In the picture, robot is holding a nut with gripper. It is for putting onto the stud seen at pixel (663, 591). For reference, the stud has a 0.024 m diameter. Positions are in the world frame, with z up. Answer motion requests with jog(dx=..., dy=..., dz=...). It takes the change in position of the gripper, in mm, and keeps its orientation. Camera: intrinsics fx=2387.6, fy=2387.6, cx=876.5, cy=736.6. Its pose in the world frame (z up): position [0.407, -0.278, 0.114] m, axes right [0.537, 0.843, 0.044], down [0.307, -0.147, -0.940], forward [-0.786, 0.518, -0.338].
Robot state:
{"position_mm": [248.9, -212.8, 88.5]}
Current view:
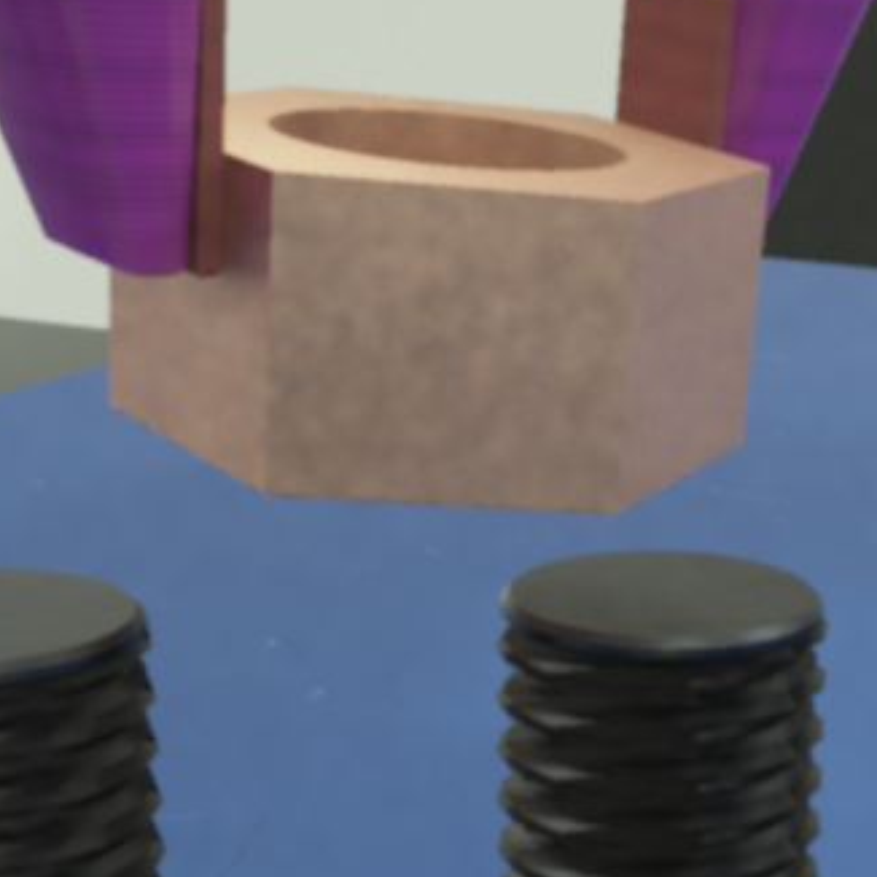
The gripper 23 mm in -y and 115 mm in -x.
jog(dx=-115.0, dy=-23.0, dz=0.0)
